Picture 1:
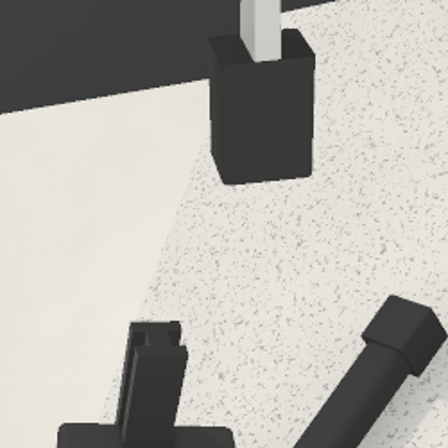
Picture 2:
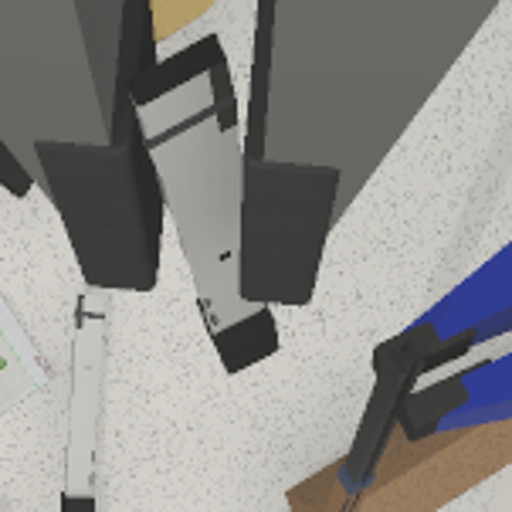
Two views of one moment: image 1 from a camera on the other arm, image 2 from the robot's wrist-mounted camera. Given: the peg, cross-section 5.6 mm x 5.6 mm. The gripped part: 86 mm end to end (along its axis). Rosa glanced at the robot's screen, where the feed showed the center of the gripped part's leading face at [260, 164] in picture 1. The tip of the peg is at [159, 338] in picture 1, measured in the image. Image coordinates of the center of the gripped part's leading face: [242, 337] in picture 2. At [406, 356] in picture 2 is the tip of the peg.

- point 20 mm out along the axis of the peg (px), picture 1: [186, 184]
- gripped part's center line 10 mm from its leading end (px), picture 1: [260, 86]
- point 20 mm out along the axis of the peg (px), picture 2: [430, 298]
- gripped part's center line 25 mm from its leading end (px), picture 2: [231, 292]
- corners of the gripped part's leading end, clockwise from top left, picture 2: [204, 325], [255, 298], [280, 350], [229, 376]
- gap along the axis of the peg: 4.0 mm
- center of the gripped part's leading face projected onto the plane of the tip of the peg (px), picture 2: [241, 348]
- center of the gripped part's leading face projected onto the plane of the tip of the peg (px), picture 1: [254, 191]

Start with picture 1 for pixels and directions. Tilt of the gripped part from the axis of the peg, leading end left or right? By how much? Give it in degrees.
12° right

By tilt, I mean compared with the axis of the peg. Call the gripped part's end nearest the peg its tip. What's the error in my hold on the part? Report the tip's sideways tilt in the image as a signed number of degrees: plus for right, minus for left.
12°

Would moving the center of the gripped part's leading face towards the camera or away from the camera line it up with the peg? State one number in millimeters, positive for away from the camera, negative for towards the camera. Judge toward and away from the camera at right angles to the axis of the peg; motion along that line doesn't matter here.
-31.5

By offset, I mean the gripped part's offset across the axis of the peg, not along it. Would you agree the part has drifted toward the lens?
No

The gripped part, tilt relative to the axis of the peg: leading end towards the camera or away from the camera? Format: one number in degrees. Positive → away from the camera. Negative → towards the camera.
-9

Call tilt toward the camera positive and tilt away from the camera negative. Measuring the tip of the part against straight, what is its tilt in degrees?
+9°

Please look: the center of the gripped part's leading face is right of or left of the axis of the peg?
right

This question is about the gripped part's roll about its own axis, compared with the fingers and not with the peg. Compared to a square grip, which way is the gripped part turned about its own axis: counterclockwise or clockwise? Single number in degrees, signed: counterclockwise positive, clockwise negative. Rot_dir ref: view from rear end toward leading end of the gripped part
31

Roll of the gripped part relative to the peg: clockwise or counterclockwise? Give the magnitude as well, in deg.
4° clockwise
